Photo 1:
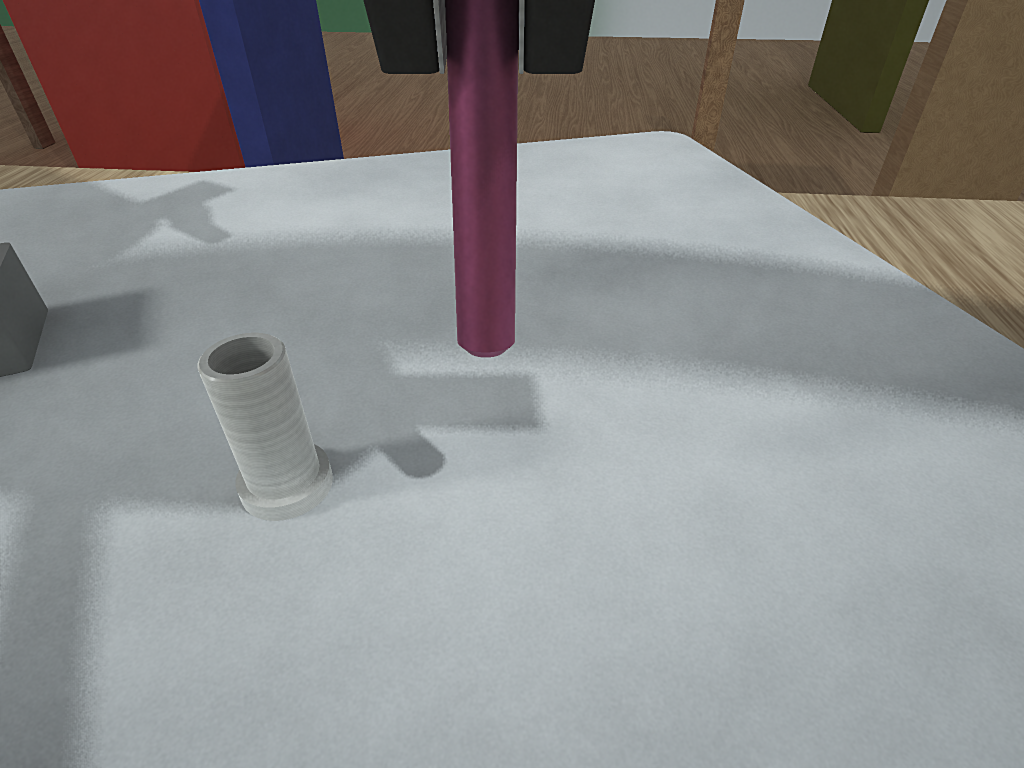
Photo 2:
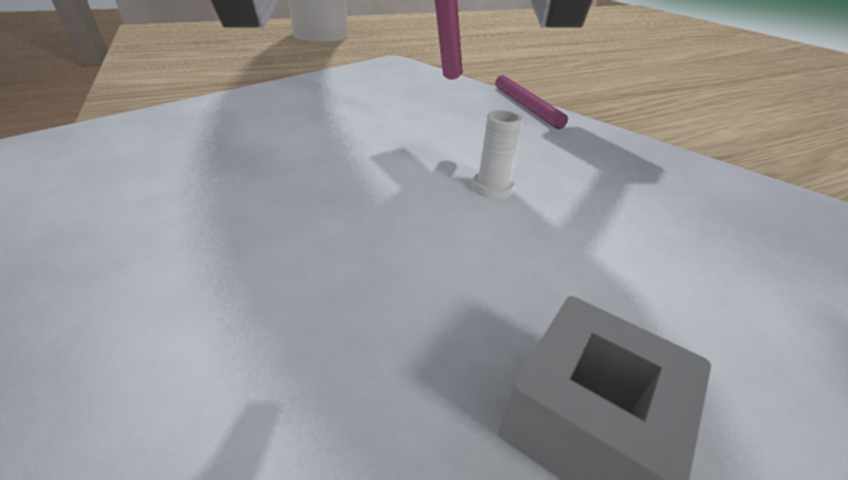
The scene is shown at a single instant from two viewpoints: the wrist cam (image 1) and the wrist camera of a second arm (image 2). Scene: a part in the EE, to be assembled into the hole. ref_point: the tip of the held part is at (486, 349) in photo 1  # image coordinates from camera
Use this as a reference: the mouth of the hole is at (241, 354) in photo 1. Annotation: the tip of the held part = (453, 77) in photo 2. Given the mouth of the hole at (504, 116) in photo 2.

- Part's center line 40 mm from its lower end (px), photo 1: (483, 87)
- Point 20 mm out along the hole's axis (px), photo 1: (204, 251)
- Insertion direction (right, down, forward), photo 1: [0.00, 0.77, 0.63]
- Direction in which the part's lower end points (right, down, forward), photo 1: [-0.01, 0.89, 0.46]
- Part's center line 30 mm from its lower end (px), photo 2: (446, 8)
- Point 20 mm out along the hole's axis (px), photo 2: (513, 65)
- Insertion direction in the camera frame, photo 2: [-0.04, 0.78, 0.62]
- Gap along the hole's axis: 3.0 mm
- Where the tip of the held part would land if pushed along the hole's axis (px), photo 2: (452, 83)
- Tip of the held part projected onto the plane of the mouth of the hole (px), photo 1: (486, 363)

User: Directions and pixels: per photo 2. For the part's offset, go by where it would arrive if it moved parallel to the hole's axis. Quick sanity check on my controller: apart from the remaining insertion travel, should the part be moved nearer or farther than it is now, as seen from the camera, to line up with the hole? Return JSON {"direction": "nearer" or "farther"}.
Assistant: {"direction": "nearer"}

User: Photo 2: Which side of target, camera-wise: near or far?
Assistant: Far.

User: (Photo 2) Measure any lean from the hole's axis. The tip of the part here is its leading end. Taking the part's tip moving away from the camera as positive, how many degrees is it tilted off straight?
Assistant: 7°

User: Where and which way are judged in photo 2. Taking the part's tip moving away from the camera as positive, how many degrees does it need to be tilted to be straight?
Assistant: -7°
